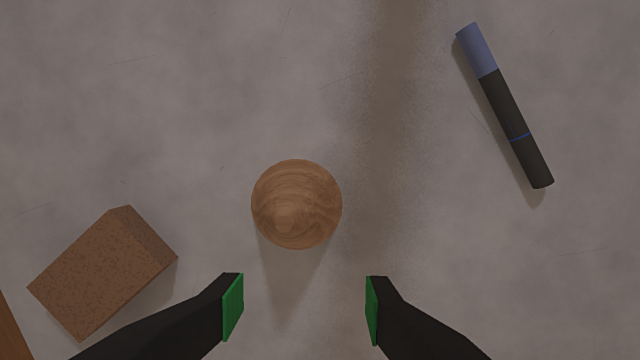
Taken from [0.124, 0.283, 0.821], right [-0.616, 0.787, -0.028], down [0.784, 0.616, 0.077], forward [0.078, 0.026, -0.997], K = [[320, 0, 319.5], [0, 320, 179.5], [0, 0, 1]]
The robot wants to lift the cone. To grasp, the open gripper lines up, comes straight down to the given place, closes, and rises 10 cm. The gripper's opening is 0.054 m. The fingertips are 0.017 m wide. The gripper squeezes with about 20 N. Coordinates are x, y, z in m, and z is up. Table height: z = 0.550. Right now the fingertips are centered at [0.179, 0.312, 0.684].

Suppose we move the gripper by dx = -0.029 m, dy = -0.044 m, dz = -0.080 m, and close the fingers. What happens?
The fingers miss it, and close on air.

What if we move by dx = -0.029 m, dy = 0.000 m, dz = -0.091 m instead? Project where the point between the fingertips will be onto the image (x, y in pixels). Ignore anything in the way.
[338, 208]

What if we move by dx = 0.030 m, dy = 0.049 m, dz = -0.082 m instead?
[341, 317]

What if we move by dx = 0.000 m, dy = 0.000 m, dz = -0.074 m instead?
[312, 246]

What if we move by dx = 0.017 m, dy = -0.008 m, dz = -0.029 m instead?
[276, 284]

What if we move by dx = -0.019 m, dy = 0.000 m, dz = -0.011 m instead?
[330, 252]

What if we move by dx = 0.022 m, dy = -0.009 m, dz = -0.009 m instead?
[263, 307]
